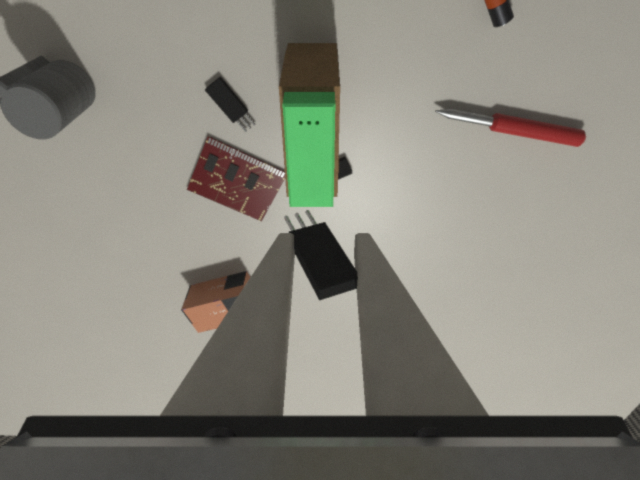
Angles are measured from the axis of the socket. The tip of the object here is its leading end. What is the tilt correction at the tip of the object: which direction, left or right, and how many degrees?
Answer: Right, 22°
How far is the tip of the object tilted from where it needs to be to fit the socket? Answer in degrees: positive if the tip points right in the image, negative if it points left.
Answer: -22°
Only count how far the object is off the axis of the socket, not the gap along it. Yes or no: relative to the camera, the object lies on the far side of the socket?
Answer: No
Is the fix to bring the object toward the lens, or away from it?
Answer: Away from the lens, 3.1 mm.
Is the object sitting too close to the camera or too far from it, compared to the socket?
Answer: Too close
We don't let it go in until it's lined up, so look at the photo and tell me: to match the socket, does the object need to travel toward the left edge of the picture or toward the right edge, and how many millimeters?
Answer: Toward the right edge, 2.2 mm
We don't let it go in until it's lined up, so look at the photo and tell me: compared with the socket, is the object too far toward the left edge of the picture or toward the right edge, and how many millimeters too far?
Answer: Toward the left edge, 2.2 mm
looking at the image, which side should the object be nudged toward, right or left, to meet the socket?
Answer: right
